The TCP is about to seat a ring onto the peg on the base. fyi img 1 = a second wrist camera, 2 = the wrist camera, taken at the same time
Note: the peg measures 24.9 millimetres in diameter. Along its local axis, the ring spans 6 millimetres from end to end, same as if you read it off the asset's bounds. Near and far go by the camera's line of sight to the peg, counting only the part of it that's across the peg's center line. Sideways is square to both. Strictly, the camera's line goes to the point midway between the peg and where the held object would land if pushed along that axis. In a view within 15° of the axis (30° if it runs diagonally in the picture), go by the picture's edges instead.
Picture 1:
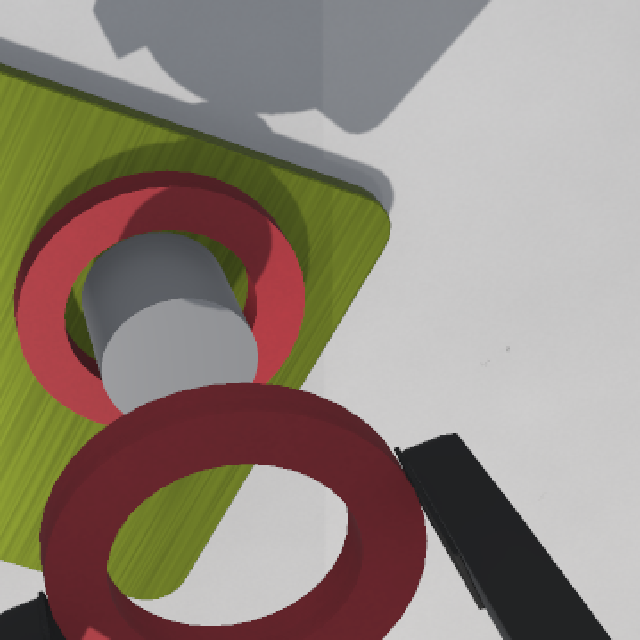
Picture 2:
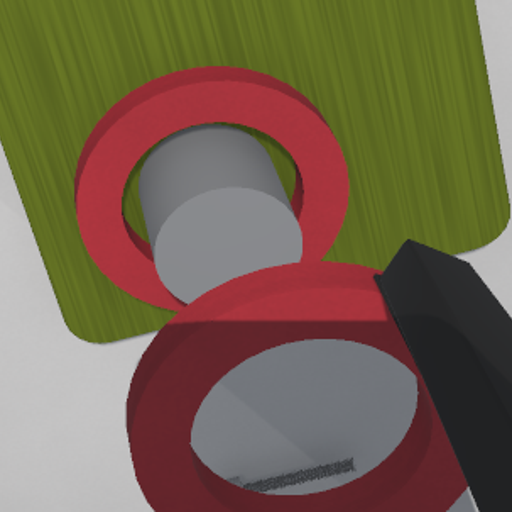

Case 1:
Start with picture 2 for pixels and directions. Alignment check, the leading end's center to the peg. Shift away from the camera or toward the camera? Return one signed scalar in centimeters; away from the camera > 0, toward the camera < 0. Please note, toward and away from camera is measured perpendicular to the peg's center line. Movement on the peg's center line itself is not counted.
0.04
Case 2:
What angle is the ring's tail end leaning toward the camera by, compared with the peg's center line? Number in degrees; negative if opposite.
0.3
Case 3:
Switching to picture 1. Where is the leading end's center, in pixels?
(223, 533)
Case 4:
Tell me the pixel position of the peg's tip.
(179, 365)
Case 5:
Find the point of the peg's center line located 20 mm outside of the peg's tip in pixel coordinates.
(209, 445)
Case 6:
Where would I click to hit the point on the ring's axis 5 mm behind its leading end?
(232, 560)
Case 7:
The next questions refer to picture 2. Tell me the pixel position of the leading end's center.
(299, 406)
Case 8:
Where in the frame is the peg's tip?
(228, 250)
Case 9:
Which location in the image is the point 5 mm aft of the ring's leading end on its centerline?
(309, 431)
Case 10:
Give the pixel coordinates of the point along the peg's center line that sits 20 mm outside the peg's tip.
(253, 327)
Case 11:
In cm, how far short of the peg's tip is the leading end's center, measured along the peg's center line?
3.87 cm
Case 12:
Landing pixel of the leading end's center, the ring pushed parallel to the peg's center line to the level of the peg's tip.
(243, 244)
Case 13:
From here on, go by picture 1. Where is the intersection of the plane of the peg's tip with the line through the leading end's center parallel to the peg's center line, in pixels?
(162, 362)
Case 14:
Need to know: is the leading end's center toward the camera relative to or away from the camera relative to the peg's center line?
Toward
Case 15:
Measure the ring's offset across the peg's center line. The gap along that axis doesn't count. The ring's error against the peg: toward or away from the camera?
Toward
